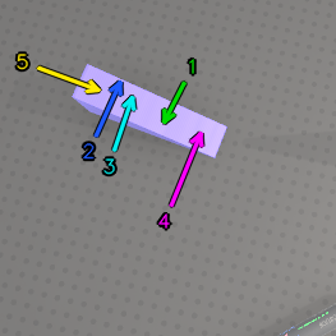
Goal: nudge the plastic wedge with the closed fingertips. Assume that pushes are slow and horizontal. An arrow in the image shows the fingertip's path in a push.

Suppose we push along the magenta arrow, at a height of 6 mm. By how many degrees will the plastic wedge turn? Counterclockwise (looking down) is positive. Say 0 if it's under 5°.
20

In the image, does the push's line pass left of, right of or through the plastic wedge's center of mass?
Right of it

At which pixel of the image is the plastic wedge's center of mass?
(136, 108)
